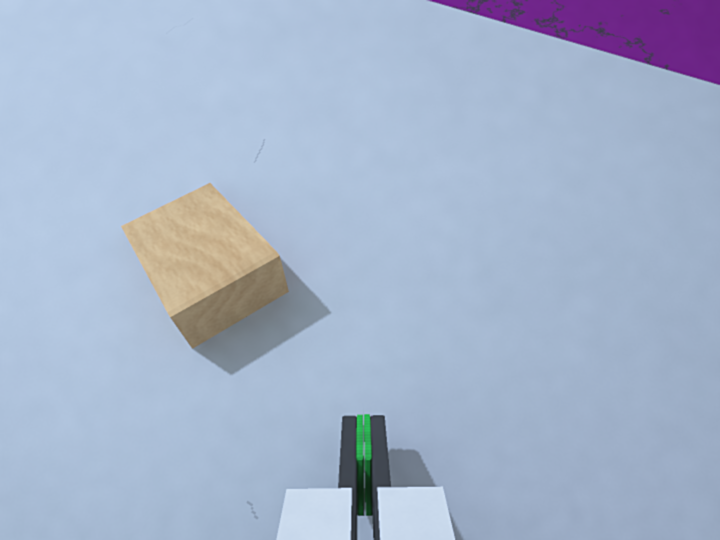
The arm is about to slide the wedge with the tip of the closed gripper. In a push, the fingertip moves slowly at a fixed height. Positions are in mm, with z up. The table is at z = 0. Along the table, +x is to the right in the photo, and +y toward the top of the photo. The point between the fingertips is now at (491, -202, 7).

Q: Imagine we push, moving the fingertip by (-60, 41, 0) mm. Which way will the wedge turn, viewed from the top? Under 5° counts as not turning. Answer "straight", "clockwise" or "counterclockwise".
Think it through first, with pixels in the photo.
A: The push goes from (363, 440) to (176, 310).
In the photo, it goes mostly left.
The center of mass is at (206, 262).
The push's line passes below the center of mass.
Pushing left, below the center of mass, turns it clockwise.
Answer: clockwise
